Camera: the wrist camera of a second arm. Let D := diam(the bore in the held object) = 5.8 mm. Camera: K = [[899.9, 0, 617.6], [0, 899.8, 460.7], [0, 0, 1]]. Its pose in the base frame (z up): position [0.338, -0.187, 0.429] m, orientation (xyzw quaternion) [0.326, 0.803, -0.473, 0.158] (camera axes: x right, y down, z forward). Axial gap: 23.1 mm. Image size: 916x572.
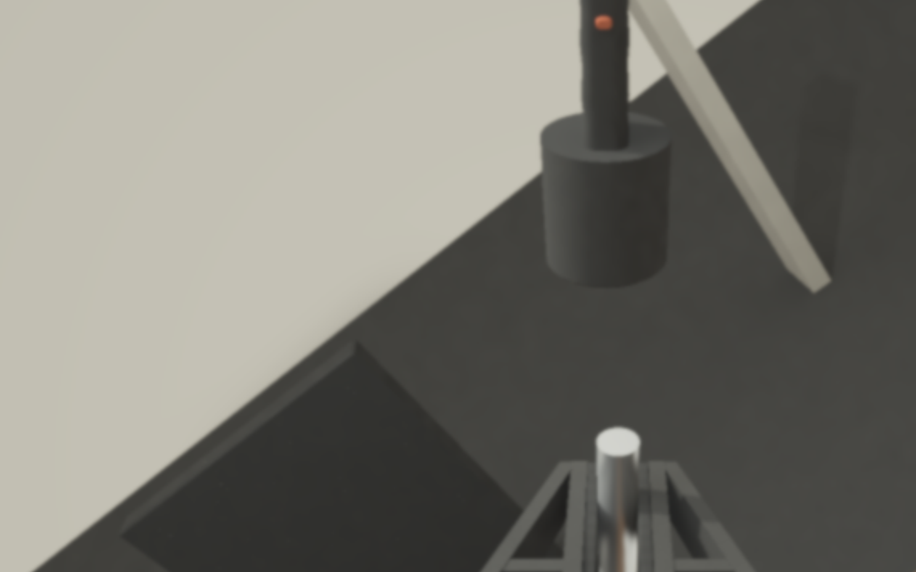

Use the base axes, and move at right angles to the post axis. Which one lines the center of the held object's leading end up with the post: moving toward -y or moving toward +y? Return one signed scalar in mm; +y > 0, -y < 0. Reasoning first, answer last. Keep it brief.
Move to the right ≈ 1.2 mm, along [-0.74, 0.37, -0.56]
Move away from the viewer ≈ -4.8 mm, along [-0.48, -0.88, 0.06]
y: 1.2 × 0.37 + -4.8 × -0.88 = 4.7 mm
Answer: 4.7
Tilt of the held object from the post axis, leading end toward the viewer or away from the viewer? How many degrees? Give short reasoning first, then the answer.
If it were straight, the held object would be seen about 61° from end-on
It's seen about 61° from end-on
Its tail end leans 61 - 61 = 0°
Answer: 0°
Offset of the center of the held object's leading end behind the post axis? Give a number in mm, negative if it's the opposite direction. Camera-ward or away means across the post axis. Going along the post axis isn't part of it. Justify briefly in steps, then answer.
Leading end at [606, 258], post at [618, 441]
Gap along the axis ≈ 23.1 mm
Pushed straight on, it lands at [608, 418]
Its miss has a component of 23.7 px away from the viewer
Scale that way ≈ 4.95 px/mm
Offset = 23.7 / 4.95 = 4.8 mm
Answer: 4.8
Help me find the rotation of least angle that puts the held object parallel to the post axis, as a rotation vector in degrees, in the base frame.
[0, 0, 0]
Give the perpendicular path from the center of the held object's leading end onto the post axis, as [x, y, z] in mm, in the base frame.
[1.4, 4.7, -1.0]
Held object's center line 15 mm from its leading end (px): [605, 126]
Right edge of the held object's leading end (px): [666, 258]
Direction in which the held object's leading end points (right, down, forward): [0.00, 0.75, 0.66]
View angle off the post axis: 50°
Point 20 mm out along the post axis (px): [618, 304]
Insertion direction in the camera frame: [0.00, 0.75, 0.66]
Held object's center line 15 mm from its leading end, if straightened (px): [605, 126]
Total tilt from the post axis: 0°
